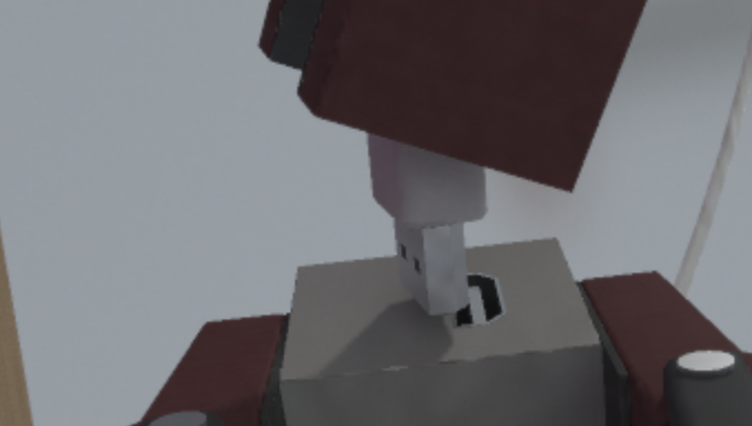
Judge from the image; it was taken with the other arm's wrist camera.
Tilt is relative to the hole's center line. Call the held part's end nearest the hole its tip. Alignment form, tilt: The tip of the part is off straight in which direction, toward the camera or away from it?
The tip is off straight by 5° toward the camera.
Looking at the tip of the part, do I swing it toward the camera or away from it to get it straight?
Away
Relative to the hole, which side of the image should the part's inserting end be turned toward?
Right
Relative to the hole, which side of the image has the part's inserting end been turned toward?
Left
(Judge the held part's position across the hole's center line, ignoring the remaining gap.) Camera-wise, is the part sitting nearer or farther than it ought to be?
nearer
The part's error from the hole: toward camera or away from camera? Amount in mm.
Toward camera, 2.6 mm.
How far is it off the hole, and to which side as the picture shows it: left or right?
4.1 mm to the left
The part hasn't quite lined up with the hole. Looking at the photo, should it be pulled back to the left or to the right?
It should be pulled back to the right.
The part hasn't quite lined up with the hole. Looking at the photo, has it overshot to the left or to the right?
It has overshot to the left.
